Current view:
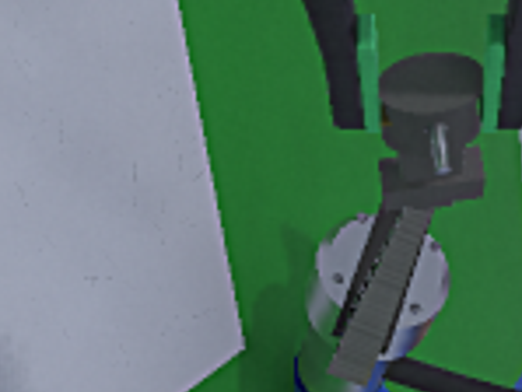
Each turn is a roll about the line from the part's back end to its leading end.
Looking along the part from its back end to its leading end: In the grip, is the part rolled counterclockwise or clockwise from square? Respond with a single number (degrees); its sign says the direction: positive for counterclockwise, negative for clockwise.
8.4

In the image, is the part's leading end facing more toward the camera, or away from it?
Away

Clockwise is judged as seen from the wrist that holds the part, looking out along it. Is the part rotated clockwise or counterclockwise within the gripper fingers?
Counterclockwise
